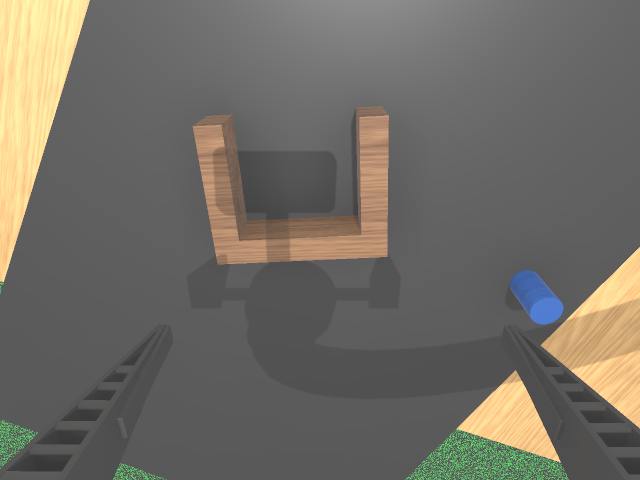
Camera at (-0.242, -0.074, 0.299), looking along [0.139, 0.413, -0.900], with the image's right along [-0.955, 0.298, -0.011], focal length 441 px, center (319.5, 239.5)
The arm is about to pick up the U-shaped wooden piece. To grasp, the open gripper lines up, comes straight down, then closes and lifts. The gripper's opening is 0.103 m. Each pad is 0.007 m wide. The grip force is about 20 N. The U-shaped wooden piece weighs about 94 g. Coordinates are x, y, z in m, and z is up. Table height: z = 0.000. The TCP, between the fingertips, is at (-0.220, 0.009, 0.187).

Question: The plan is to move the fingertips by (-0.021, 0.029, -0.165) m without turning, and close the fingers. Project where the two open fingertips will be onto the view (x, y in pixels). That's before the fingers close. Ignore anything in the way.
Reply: (295, 205) and (449, 205)

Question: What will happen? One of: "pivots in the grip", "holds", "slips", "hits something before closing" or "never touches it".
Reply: holds

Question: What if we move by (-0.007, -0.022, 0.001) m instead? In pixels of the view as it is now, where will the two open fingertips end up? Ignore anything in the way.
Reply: (160, 270) and (518, 270)

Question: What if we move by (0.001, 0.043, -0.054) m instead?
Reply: (247, 333) and (470, 333)

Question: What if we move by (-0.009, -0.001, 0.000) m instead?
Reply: (198, 324) and (532, 324)

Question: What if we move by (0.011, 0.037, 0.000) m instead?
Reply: (189, 421) and (483, 422)
